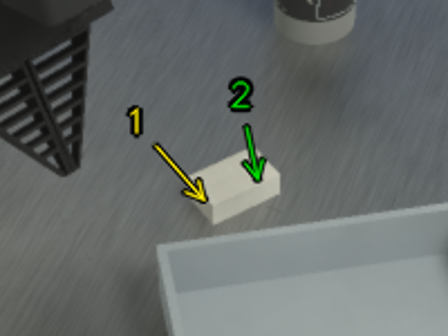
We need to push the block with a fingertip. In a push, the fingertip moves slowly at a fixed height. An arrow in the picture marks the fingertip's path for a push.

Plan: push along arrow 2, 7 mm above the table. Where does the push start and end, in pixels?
From [246, 126] to [257, 178]

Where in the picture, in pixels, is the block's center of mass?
[233, 185]

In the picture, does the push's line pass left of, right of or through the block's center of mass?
Right of it

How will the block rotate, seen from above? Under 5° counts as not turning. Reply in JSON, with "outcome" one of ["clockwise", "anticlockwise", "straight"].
{"outcome": "clockwise"}
